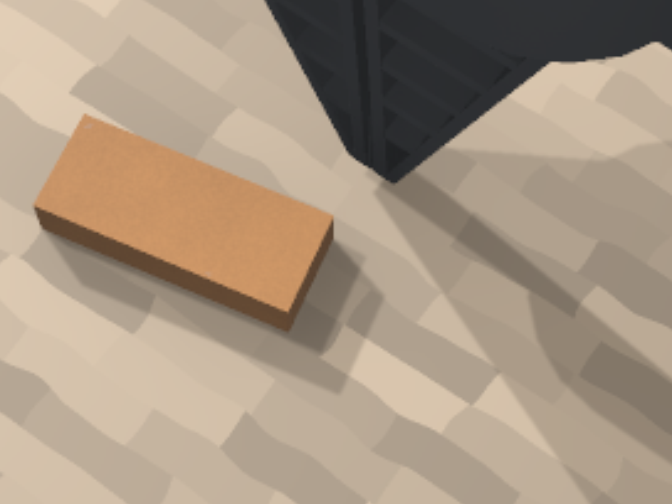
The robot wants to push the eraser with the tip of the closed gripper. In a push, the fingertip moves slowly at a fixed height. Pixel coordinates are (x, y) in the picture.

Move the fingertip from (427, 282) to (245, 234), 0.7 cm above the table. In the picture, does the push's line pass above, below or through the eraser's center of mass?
Through it

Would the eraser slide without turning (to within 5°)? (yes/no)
yes
